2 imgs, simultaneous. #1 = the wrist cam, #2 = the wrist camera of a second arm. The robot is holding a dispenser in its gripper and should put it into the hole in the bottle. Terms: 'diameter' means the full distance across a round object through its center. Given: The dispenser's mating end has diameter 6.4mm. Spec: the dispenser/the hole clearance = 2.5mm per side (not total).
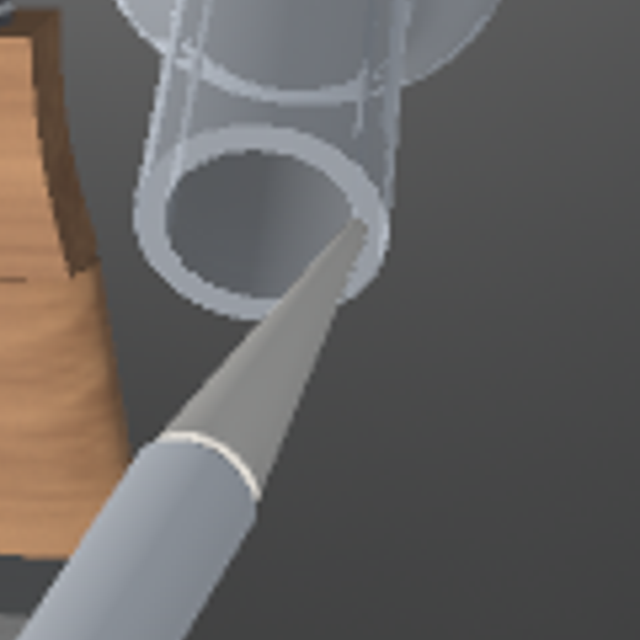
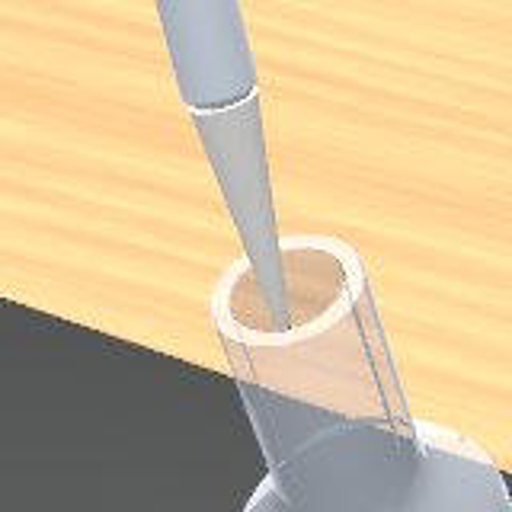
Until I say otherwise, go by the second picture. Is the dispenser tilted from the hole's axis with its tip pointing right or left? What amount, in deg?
Left, 4.3°
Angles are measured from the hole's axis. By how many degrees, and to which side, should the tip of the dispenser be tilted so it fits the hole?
4.3° to the right
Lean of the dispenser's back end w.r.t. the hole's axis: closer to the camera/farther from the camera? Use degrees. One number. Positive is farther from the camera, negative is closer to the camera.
+17.9
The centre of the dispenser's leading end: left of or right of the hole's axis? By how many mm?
Left, 1.5 mm
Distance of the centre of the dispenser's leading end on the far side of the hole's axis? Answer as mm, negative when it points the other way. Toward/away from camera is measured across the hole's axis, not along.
-5.7
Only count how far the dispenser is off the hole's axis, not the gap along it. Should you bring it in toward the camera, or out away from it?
Out away from it
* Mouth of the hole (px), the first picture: (259,225)
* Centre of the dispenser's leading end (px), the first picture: (359,226)
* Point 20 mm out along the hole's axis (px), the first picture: (226,455)
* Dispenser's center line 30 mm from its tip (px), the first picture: (142,573)
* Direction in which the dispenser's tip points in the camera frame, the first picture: [0.51, -0.59, 0.62]
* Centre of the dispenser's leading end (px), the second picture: (284,329)
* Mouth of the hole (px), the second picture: (286,289)
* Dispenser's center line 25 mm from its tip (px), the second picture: (215,70)
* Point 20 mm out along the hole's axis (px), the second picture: (228,120)
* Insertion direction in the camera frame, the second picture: [0.27, 0.57, 0.78]
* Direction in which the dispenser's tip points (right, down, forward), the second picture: [0.25, 0.80, 0.55]
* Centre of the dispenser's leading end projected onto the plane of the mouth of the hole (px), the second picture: (285,332)
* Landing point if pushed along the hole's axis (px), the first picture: (359,222)
